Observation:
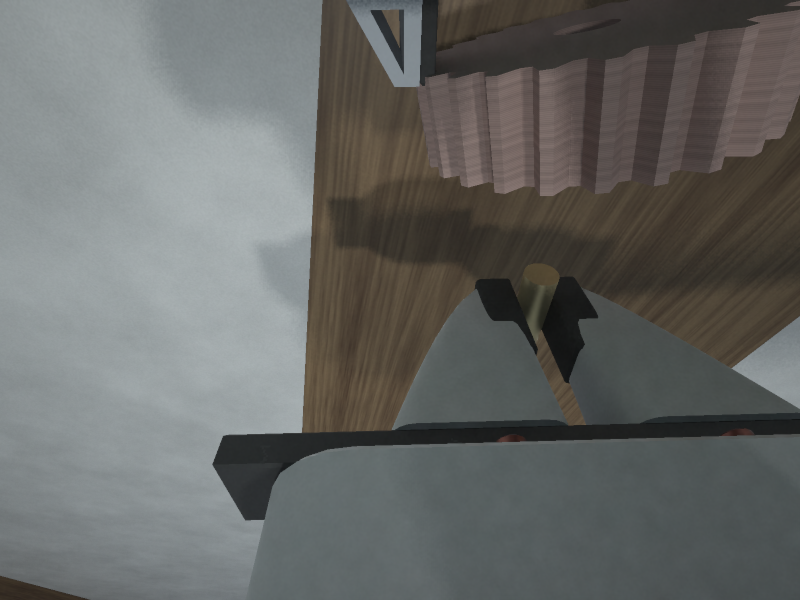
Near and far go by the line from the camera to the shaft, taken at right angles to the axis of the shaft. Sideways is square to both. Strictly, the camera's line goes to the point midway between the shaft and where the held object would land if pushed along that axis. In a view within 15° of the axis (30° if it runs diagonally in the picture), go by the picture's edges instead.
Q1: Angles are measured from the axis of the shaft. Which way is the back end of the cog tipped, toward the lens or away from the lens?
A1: Away from the lens
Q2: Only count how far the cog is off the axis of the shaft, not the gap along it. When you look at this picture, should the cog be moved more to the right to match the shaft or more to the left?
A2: right
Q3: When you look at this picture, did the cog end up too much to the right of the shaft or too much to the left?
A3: left
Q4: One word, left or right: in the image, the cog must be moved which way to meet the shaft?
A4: right
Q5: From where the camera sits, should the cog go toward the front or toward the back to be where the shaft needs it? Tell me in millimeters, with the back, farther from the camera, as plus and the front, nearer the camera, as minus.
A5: -1.6 mm
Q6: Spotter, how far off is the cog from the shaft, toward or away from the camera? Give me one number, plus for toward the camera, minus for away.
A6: -1.6 mm
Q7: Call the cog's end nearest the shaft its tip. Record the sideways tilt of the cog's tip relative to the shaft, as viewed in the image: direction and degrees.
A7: Right, 13°
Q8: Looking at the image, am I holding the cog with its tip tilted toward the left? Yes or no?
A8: No
